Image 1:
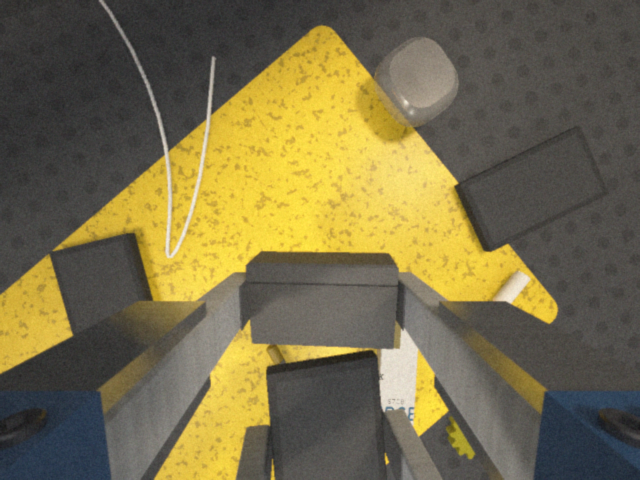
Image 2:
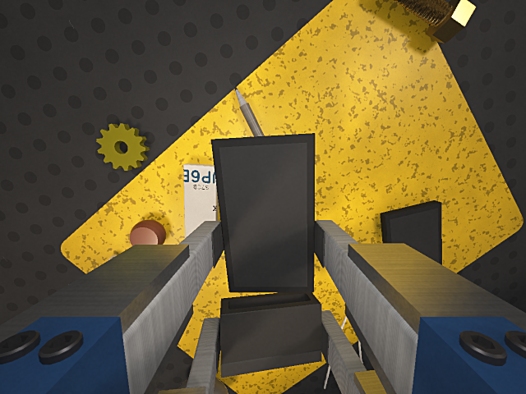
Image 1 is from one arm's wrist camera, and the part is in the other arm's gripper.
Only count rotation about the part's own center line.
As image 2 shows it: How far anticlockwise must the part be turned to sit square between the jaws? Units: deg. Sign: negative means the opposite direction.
3

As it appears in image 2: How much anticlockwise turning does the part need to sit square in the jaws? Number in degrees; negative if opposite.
3
